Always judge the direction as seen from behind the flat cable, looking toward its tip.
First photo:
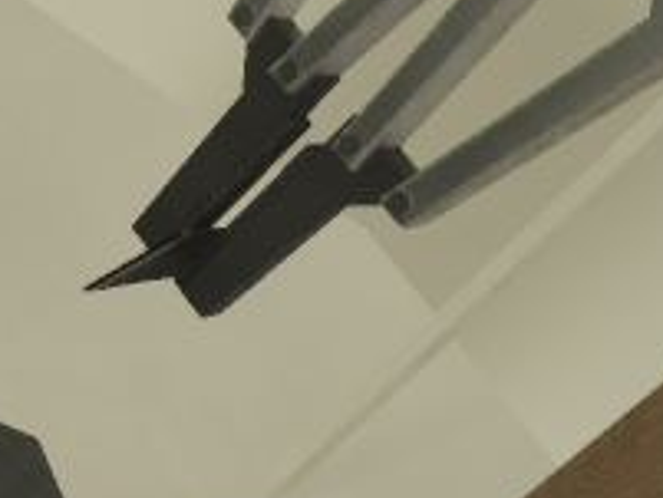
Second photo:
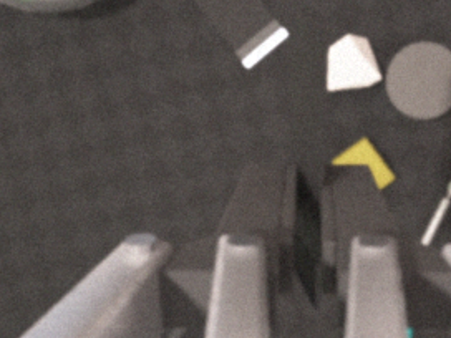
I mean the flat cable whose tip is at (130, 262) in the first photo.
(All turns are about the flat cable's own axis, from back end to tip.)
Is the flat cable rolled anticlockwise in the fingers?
Yes
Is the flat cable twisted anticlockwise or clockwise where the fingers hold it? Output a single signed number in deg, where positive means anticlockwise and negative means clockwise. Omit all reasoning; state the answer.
+15
